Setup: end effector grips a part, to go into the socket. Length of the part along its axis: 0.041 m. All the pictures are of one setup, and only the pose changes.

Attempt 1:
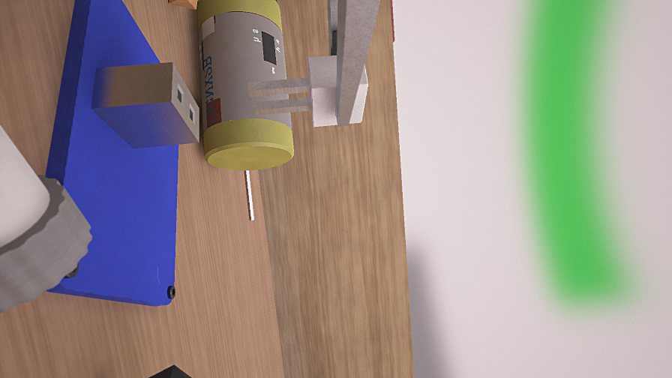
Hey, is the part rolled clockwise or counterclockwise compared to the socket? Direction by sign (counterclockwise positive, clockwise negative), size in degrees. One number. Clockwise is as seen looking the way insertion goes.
0
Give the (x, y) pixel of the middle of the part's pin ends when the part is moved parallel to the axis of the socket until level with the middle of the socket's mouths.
(187, 105)
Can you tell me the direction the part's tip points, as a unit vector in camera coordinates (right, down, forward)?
[-0.99, 0.10, -0.07]

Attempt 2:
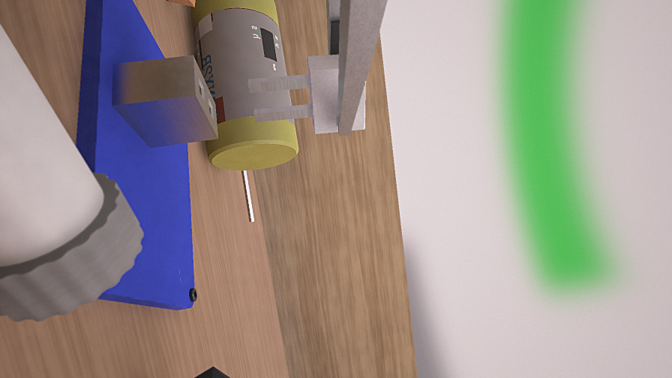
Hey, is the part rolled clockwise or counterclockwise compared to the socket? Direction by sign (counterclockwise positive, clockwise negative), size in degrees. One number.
-28
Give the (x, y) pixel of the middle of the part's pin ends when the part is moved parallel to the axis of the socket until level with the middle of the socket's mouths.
(209, 106)
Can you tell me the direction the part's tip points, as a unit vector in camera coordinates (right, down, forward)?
[-0.99, 0.10, -0.07]

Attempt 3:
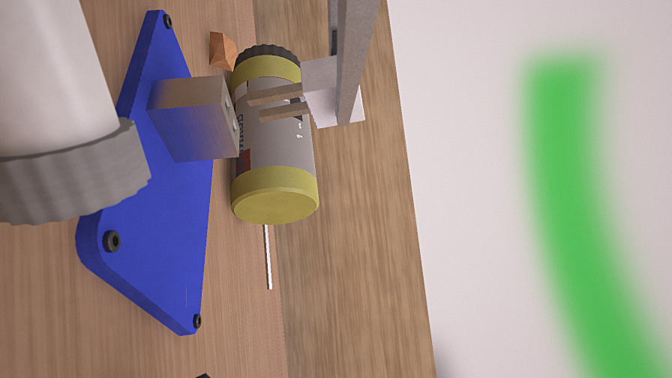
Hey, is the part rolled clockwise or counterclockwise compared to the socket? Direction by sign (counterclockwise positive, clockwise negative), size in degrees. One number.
15
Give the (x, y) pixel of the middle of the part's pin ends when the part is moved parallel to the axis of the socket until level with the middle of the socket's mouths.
(230, 110)
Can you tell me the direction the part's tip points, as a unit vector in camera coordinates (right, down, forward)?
[-0.98, 0.16, 0.11]

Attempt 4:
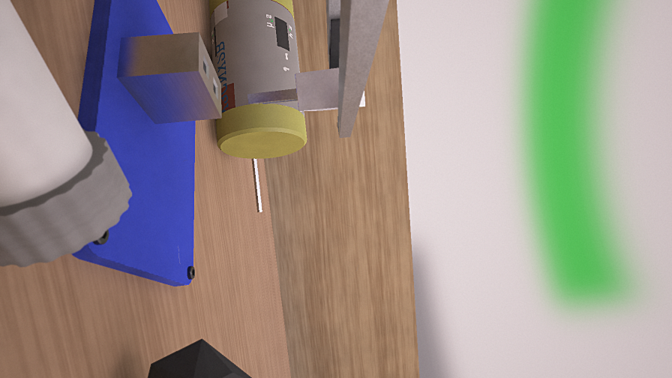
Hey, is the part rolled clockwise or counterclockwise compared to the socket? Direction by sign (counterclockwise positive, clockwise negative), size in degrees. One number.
32
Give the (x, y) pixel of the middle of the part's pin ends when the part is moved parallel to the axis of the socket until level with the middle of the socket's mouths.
(222, 102)
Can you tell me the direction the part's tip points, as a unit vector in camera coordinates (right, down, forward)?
[-0.96, 0.03, 0.28]

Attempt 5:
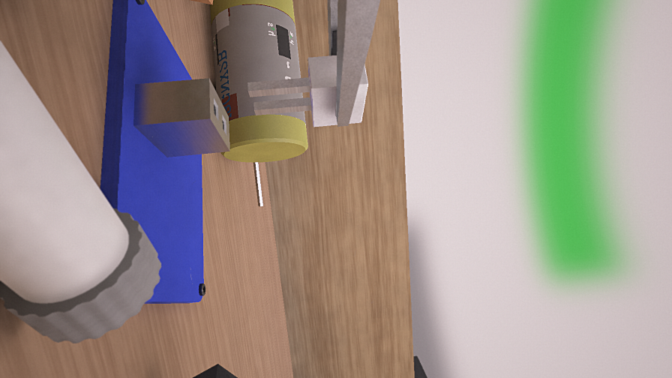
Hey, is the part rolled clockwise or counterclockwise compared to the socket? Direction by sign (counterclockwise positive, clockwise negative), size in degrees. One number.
-4
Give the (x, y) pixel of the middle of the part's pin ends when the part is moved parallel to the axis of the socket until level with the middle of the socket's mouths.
(216, 102)
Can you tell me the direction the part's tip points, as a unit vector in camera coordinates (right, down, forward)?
[-0.99, 0.10, -0.07]

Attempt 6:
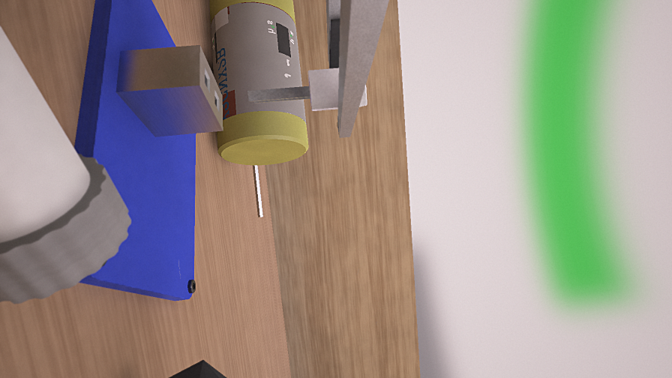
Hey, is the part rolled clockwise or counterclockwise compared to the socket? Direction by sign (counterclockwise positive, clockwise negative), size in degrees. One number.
32
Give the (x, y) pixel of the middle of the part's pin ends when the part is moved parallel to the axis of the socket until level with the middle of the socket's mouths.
(217, 100)
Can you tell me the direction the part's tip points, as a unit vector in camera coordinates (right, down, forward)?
[-1.00, 0.09, -0.04]

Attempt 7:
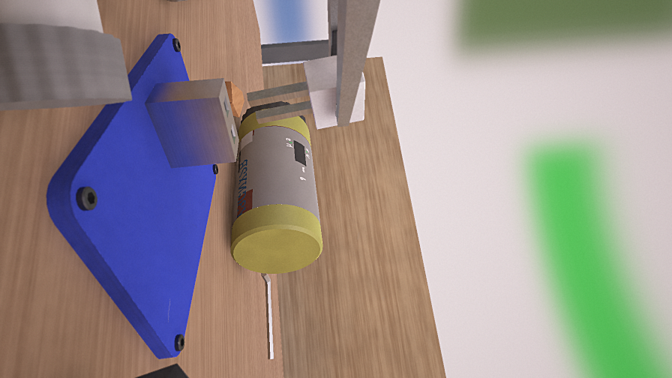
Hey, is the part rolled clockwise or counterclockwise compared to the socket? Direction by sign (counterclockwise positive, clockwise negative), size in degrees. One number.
28
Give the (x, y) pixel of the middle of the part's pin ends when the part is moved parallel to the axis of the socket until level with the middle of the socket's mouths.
(226, 111)
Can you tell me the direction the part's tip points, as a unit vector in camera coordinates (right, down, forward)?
[-0.98, 0.20, -0.02]

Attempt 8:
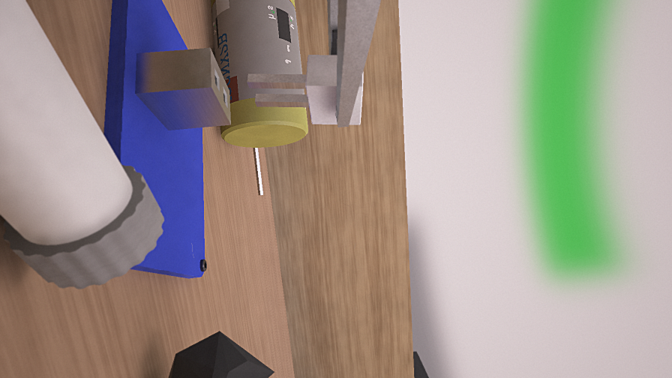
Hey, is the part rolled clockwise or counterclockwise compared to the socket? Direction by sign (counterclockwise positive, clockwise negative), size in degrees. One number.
-4
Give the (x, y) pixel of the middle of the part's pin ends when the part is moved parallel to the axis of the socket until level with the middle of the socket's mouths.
(221, 93)
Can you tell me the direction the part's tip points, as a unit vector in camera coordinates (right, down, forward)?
[-1.00, -0.02, 0.04]
